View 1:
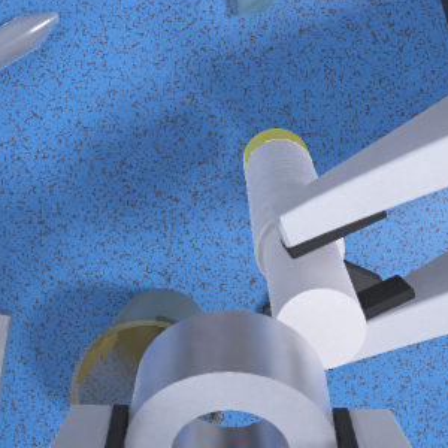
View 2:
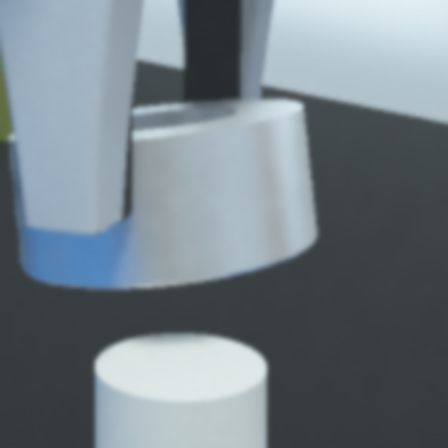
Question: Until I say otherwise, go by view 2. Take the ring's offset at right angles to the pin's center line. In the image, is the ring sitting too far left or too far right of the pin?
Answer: Left
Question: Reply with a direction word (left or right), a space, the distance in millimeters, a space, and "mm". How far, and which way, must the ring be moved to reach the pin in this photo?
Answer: right 1 mm
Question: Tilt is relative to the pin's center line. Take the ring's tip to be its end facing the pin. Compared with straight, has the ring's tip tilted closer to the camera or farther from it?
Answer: Closer to the camera.
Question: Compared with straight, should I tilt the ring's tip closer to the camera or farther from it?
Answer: Farther from the camera.
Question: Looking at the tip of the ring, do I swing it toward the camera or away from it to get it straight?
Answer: Away
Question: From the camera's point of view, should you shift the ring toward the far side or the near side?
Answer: The near side
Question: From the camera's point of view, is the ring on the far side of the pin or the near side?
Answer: The far side
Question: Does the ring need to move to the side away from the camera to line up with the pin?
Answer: No
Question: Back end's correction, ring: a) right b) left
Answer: a
